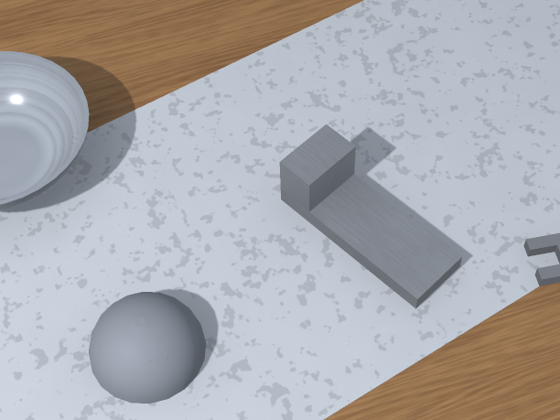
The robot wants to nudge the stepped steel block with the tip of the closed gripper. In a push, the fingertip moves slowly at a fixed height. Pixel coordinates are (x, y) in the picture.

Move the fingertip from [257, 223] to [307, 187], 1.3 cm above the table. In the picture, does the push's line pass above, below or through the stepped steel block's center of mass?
Above it

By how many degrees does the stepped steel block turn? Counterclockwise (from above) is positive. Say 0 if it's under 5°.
-30
